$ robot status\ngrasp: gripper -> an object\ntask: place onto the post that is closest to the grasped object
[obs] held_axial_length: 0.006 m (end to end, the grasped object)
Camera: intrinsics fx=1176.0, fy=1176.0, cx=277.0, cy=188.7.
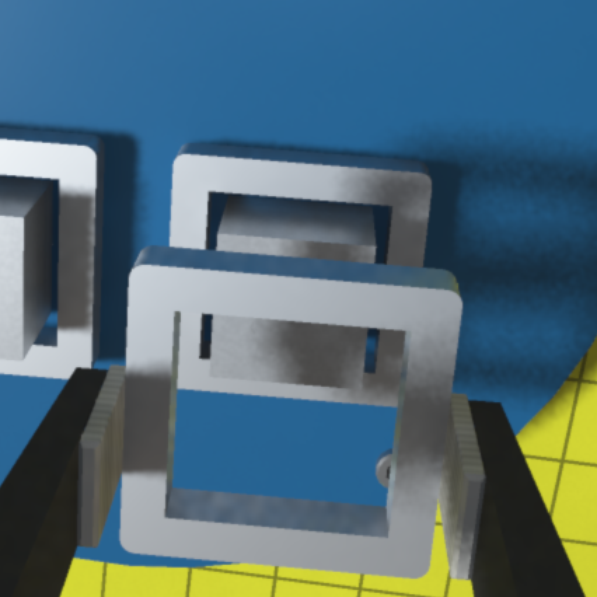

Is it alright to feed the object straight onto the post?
Yes. It's lined up and straight, so push it straight on.
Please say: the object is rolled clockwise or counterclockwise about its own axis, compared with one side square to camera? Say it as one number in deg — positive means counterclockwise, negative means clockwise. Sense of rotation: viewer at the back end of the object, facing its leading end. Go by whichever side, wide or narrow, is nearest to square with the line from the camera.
1
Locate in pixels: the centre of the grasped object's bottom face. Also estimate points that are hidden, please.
(286, 400)
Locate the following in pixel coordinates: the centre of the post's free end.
(290, 313)
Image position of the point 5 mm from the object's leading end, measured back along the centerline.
(284, 421)
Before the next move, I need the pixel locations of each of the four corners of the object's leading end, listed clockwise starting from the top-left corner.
(139, 243), (458, 269), (424, 547), (128, 520)
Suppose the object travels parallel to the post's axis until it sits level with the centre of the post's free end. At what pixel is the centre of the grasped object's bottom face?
(293, 324)
